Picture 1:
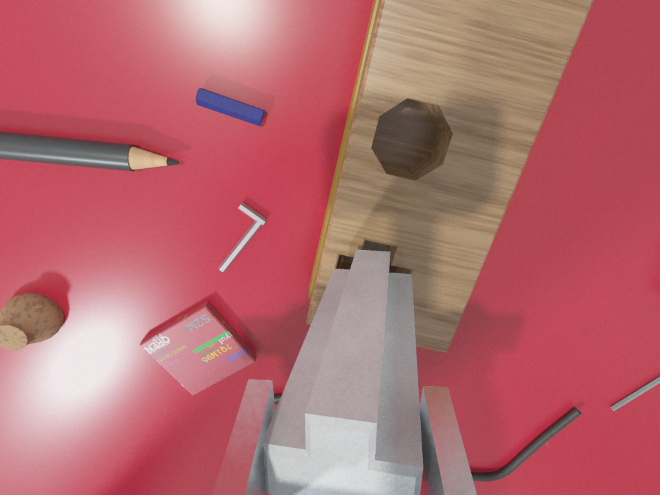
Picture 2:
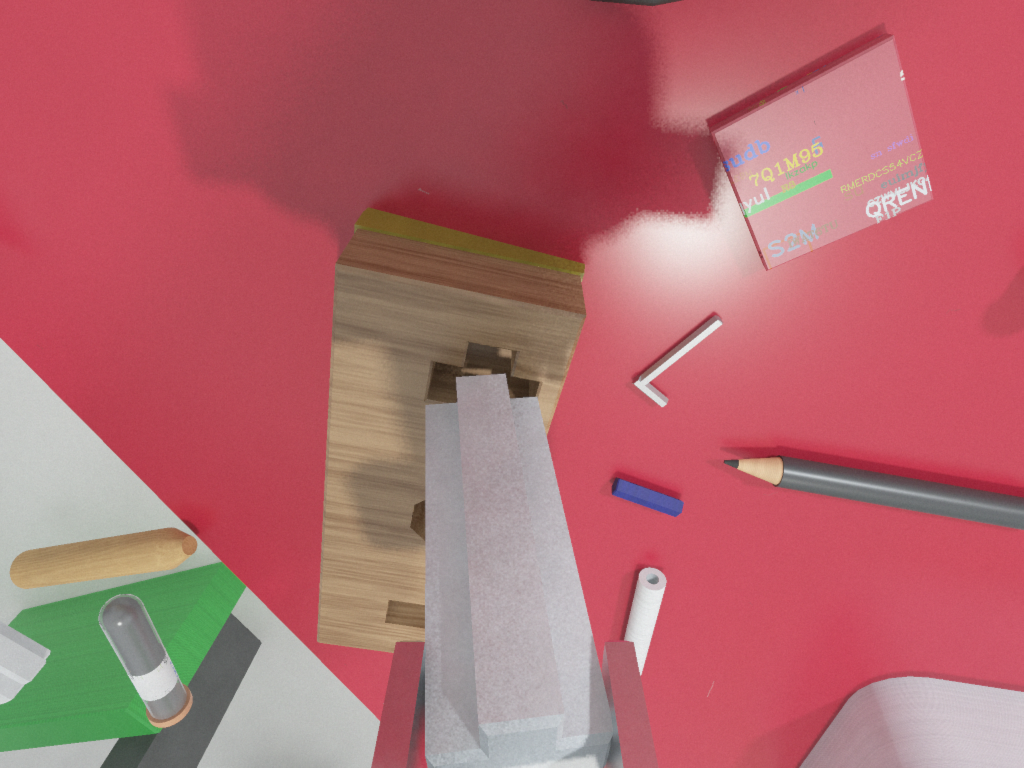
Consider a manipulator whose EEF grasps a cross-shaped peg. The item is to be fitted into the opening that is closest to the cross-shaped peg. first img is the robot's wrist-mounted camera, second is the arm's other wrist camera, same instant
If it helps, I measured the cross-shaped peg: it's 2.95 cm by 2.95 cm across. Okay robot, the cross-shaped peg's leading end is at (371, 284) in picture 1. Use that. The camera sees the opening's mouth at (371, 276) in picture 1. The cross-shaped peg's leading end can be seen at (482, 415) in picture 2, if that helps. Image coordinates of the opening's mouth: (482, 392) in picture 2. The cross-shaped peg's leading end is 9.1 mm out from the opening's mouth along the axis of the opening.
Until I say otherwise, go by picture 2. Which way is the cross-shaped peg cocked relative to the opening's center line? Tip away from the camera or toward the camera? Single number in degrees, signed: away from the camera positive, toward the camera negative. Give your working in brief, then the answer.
If it were straight, the cross-shaped peg would be seen about 39° from end-on
It's seen about 41° from end-on
Its back end leans 41 - 39 = 2° away from the camera, so its tip points toward the camera
Answer: -2
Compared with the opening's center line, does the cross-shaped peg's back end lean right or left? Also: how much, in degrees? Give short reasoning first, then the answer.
Tip at (482, 415)
50 mm back along its center line: (500, 575)
If it were straight, that would be at (466, 570)
The difference has a component of 34.9 px right
At about 4.9 px/mm, that's 34.9 / 4.9 = 7.1 mm
Its back end leans asin(7.1 / 50) = 8° that way, so its tip points left
Answer: Right, 8°
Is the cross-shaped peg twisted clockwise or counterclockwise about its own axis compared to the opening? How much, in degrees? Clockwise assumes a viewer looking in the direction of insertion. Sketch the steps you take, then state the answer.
Across its tip, its midline runs from (432, 419) to (531, 412)
Matched to the opening, that would run from (432, 411) to (530, 420)
So it's rolled about 12° counterclockwise
Answer: Counterclockwise, 12°
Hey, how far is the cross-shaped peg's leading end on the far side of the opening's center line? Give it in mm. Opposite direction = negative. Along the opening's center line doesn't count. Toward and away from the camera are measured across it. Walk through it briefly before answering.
Picture 2: tip at (482, 415), opening at (482, 392)
Picture 1: tip at (371, 284), opening at (371, 276)
Let g be the gap along the axis, d the offset away from picture 2's camera, and s the offset to the right in picture 2
s ≈ 0.6 mm
In picture 2 it looks 6.4 mm out along the axis: 0.6 g + 0.8 d = 6.4
In picture 1 it looks 3.1 mm out along the axis: 0.46 g - 0.85 d - 0.24 s = 3.1
Solving: g = 9.2 mm, d = 1.1 mm
Answer: 1.1
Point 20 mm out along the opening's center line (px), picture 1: (375, 302)
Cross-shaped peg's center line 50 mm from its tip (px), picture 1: (358, 365)
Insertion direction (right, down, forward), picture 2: [0.02, -0.57, 0.82]
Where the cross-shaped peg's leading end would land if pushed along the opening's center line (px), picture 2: (484, 395)
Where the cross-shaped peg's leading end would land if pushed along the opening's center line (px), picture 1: (370, 274)
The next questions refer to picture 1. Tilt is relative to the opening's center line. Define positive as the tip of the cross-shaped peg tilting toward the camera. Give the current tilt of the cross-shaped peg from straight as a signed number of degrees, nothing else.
-4
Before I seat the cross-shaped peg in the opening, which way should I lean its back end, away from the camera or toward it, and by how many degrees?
Away from the camera, by 4 degrees.
